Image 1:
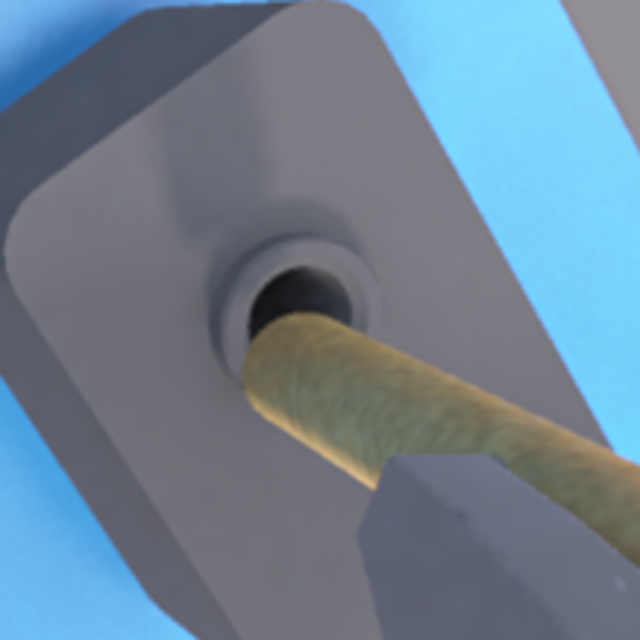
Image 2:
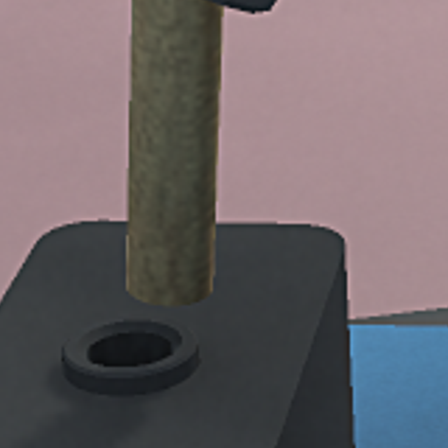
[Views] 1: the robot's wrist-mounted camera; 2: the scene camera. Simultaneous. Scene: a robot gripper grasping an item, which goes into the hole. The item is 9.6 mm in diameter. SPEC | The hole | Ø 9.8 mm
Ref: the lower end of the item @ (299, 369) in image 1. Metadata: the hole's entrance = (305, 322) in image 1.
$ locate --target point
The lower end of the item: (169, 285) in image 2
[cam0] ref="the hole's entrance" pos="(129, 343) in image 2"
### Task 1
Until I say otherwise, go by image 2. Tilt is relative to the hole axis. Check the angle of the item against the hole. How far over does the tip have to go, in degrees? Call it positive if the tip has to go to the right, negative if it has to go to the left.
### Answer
+5°
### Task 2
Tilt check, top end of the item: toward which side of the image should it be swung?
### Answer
Left
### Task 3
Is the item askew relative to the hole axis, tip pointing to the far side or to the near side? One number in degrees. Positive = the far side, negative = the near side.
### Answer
+3
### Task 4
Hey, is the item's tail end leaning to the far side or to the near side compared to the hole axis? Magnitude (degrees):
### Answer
3 degrees to the near side
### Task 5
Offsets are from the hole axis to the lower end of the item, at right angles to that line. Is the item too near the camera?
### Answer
Yes
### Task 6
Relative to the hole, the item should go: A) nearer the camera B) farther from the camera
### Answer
B
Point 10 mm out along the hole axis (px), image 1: (372, 344)
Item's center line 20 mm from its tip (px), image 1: (422, 438)
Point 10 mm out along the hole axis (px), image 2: (122, 261)
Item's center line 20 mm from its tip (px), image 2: (174, 118)
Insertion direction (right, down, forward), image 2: [0.08, 0.92, 0.39]
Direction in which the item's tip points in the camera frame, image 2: [-0.01, 0.90, 0.44]
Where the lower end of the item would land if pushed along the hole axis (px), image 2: (174, 347)
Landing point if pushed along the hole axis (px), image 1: (253, 351)
